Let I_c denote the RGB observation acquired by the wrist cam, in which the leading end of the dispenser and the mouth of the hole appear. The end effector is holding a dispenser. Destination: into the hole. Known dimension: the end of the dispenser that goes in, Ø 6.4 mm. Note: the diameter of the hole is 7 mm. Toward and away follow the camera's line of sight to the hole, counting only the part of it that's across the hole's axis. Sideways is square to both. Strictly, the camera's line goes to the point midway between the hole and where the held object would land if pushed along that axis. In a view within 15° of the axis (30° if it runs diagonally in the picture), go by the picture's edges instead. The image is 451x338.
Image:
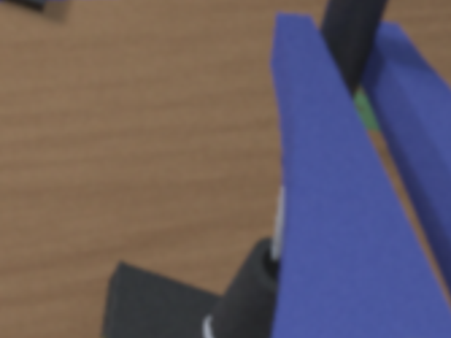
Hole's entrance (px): (280, 266)
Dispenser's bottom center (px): (275, 255)
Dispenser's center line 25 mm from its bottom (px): (300, 177)
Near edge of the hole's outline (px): (271, 279)
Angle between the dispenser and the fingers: 66°
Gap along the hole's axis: 1.9 mm
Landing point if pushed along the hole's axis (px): (272, 261)
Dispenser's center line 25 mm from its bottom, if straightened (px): (328, 175)
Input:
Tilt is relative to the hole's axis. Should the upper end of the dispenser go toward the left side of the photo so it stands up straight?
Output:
No
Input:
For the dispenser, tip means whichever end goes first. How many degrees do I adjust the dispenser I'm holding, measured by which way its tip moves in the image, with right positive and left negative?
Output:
-8°
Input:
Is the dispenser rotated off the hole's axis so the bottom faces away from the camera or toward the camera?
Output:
Away
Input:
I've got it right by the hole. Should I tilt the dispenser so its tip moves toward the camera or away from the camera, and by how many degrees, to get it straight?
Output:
Tip toward the camera, 9°
